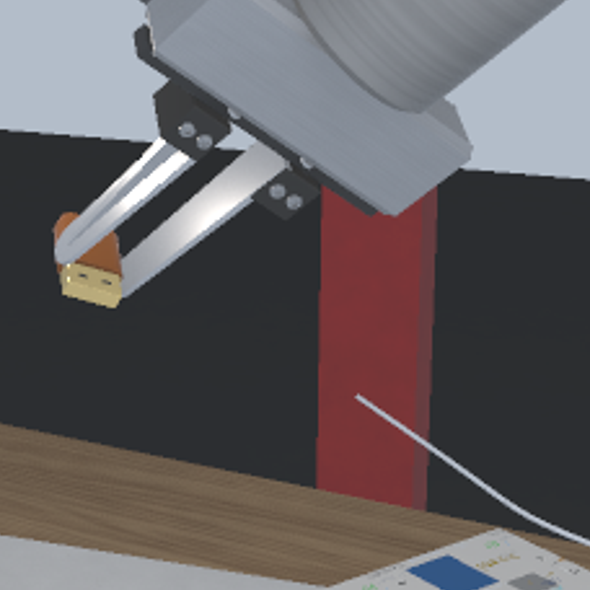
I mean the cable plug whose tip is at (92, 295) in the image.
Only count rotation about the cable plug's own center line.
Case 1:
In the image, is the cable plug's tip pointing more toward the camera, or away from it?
Toward
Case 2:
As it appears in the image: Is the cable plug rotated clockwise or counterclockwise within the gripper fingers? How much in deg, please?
18° counterclockwise
